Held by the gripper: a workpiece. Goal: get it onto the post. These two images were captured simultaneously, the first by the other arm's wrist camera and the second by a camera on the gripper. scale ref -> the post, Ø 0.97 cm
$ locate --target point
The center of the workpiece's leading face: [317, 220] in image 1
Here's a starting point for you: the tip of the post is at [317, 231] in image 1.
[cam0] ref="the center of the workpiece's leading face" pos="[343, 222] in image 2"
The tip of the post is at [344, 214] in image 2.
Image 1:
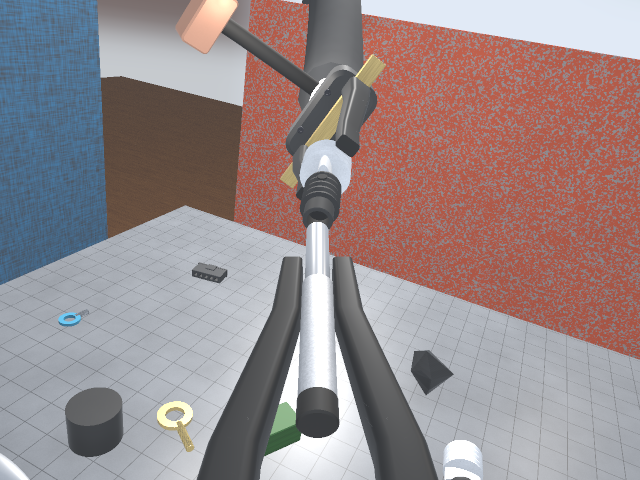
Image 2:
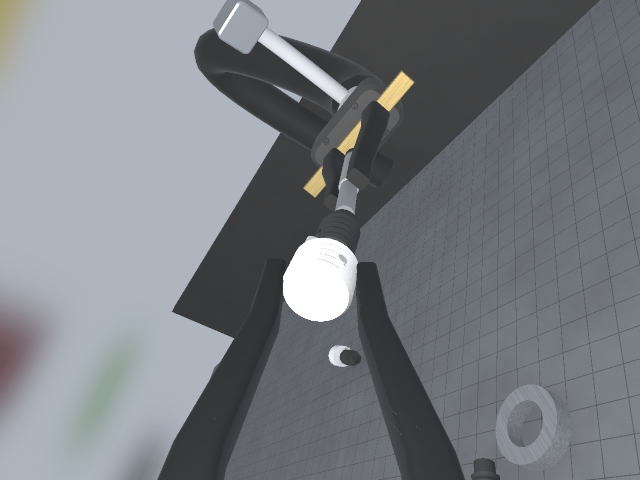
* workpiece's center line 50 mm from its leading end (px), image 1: [326, 169]
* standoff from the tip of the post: 9.2 mm
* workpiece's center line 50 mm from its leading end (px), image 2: [321, 278]
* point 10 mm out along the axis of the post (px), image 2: [343, 223]
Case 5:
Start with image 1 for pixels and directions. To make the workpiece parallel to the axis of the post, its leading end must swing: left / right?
right
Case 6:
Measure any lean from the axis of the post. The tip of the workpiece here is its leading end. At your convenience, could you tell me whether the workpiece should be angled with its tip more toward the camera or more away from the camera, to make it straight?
Toward
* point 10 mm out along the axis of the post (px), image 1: [317, 219]
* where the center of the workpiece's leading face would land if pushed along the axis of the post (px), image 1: [317, 231]
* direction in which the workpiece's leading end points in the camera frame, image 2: [0.21, -0.47, 0.86]
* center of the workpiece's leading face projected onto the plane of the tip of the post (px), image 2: [344, 215]
